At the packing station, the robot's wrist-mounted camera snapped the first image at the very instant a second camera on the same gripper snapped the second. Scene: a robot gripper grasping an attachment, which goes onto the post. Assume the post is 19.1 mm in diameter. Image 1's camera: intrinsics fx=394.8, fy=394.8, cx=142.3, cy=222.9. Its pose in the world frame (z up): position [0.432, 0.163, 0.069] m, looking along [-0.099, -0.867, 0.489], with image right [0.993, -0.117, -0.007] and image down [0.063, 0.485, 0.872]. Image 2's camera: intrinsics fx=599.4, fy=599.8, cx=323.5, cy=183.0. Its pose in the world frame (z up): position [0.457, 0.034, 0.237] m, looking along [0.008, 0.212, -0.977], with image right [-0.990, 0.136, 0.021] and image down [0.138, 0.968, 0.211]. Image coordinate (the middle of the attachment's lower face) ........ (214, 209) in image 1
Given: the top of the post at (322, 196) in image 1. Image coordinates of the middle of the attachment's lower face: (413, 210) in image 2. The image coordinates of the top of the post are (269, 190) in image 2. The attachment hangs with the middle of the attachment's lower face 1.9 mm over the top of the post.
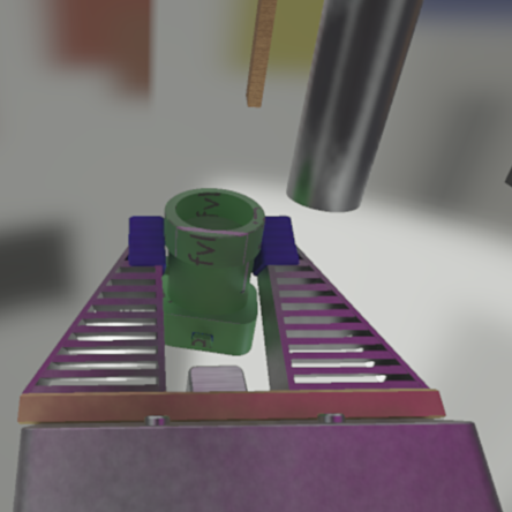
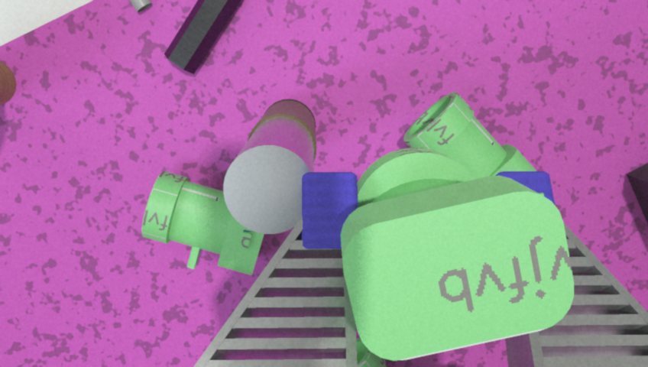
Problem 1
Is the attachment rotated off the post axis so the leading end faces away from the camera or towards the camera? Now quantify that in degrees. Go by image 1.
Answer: towards, 3°

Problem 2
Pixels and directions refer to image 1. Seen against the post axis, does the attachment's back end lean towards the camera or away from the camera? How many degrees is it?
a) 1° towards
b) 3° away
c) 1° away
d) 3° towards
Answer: b

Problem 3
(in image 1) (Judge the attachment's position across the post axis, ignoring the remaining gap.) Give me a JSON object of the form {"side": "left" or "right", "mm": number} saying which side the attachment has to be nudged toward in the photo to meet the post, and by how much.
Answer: {"side": "right", "mm": 26.8}

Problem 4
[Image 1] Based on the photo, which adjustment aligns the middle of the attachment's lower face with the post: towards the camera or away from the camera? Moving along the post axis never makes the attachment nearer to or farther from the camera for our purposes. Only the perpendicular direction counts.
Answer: away

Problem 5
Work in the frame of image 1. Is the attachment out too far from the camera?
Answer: No

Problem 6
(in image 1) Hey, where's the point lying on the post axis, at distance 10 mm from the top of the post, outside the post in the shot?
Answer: (314, 228)

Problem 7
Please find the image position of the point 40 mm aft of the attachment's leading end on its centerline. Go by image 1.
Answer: (204, 318)

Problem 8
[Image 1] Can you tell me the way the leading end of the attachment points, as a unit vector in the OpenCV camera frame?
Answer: [-0.02, -0.85, -0.53]

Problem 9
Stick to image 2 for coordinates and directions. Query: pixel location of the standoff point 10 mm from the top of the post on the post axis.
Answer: (265, 201)

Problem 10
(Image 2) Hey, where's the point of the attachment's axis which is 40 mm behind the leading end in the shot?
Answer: (453, 269)

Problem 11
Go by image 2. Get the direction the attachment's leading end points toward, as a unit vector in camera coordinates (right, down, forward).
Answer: [0.01, -0.17, 0.99]

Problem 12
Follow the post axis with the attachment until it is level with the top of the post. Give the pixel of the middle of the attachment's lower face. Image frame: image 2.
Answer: (412, 207)

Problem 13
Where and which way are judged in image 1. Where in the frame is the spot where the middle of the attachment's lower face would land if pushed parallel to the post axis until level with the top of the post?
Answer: (214, 203)

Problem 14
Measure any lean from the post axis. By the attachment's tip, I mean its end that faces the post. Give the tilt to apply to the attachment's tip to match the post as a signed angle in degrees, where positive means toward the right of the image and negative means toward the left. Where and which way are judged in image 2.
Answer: -2°

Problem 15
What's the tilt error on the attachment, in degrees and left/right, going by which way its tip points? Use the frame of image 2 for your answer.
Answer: 2° right
